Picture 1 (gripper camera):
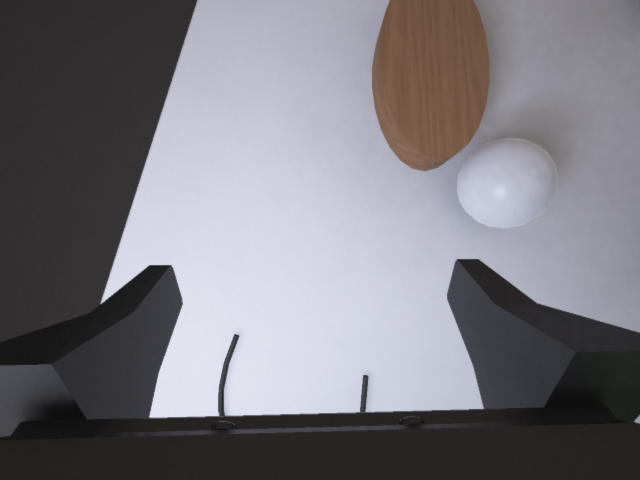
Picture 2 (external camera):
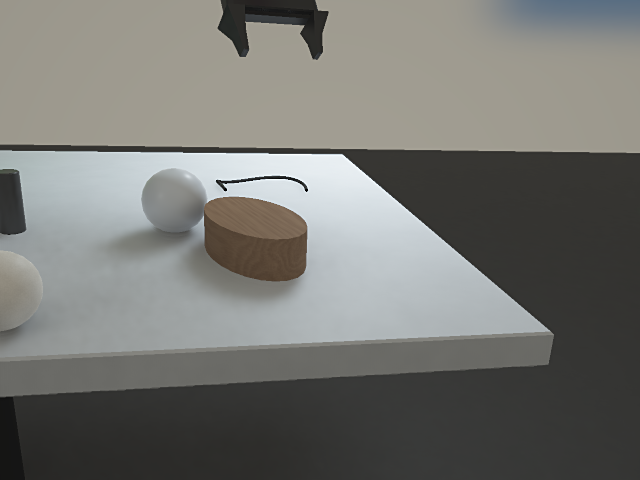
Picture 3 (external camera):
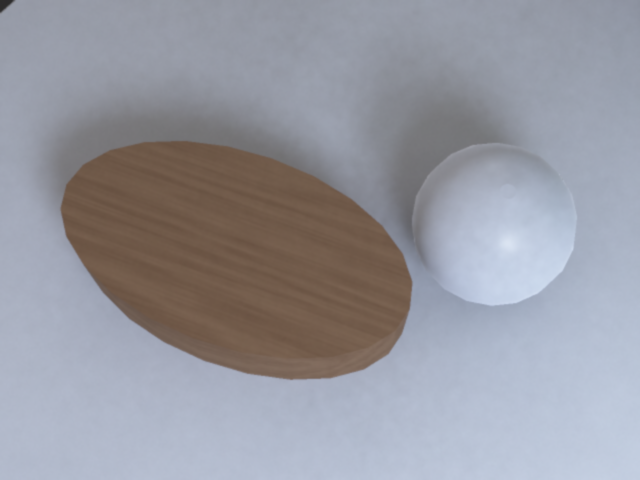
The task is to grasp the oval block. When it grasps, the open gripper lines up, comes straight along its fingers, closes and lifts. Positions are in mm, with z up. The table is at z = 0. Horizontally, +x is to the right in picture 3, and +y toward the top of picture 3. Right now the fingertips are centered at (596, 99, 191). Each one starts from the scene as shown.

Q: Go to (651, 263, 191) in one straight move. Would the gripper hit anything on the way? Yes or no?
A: No

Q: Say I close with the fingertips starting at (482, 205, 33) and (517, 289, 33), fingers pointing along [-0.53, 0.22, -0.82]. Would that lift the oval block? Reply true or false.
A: true

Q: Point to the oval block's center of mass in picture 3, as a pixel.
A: (237, 260)
